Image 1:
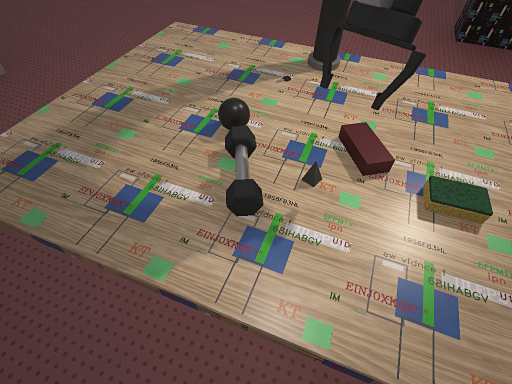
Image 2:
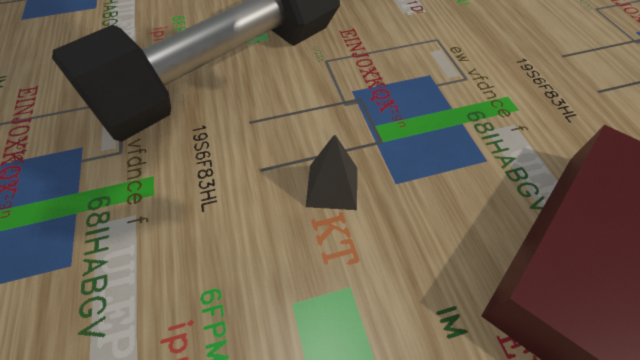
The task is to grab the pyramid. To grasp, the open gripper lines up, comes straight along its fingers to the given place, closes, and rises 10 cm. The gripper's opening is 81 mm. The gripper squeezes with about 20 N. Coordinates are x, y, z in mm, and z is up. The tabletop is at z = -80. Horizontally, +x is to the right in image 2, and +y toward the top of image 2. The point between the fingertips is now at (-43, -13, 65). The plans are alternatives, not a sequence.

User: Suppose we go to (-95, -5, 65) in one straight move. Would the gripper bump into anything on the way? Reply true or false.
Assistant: false

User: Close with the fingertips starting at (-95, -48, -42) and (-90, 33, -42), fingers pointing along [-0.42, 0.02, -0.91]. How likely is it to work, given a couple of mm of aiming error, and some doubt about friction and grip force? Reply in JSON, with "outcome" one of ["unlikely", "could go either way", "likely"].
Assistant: {"outcome": "could go either way"}

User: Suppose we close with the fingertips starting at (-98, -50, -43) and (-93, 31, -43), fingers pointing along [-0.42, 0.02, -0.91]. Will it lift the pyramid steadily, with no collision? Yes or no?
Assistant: Yes

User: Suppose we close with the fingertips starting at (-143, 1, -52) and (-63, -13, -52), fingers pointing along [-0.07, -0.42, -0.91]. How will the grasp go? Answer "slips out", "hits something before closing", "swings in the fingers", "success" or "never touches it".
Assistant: success

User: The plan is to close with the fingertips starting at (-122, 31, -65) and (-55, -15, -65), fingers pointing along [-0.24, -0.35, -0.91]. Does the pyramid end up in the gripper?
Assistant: No.

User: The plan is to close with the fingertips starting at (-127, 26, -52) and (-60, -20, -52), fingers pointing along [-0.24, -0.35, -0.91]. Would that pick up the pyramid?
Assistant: No.

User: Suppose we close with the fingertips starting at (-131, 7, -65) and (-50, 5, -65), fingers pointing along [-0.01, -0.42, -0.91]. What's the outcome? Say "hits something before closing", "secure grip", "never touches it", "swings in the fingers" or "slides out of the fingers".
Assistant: slides out of the fingers

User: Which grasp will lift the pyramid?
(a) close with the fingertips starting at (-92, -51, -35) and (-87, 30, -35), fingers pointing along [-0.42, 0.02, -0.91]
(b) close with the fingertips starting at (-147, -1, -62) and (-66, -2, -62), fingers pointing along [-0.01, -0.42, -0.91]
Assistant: (b)

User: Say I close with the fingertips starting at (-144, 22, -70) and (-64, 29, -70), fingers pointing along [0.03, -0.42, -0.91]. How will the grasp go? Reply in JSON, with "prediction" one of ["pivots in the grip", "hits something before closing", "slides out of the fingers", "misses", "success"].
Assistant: {"prediction": "misses"}

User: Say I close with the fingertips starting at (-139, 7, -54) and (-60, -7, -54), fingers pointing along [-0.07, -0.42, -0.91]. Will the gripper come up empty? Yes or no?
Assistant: No

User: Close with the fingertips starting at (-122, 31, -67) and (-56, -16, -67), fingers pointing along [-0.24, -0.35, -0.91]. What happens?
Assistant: A finger catches its edge, and pushes it aside.
